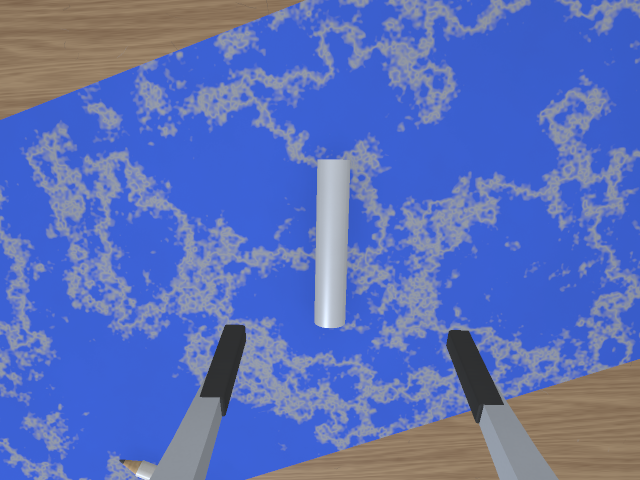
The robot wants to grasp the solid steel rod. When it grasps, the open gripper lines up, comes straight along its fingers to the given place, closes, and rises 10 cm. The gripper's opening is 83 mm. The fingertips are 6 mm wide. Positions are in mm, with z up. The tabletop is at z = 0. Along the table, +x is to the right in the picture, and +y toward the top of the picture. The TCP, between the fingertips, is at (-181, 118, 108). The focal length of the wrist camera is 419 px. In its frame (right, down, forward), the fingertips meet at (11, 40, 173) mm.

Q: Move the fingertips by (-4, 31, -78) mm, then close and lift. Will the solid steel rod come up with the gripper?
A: No.

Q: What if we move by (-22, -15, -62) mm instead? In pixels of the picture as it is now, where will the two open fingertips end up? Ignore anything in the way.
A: (229, 314) and (375, 318)

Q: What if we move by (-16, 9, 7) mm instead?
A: (202, 317) and (413, 322)
